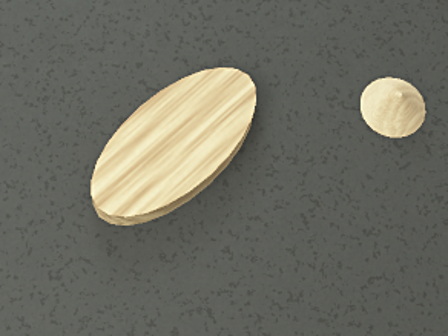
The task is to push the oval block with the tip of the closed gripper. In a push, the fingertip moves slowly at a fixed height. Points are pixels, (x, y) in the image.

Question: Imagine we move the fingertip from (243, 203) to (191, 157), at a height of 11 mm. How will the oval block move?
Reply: It slides along with almost no turn.
